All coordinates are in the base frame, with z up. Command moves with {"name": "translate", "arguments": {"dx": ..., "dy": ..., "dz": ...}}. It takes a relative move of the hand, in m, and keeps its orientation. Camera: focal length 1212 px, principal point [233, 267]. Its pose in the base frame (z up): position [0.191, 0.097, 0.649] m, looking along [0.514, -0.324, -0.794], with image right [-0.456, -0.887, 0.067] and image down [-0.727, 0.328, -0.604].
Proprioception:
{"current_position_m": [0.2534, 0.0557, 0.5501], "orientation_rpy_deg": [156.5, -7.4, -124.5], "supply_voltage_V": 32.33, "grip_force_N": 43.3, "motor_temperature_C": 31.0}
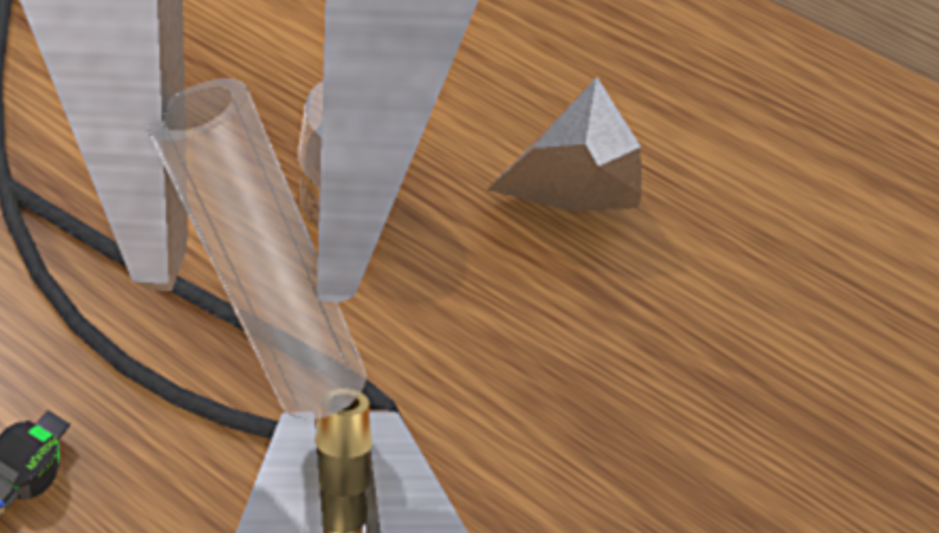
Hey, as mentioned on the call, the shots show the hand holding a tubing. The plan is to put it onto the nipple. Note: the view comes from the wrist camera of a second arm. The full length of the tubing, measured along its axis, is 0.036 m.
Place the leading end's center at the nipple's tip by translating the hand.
{"name": "translate", "arguments": {"dx": -0.0020, "dy": -0.0019, "dz": -0.0014}}
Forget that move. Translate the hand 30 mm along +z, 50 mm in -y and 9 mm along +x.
{"name": "translate", "arguments": {"dx": 0.0090, "dy": -0.0500, "dz": 0.0300}}
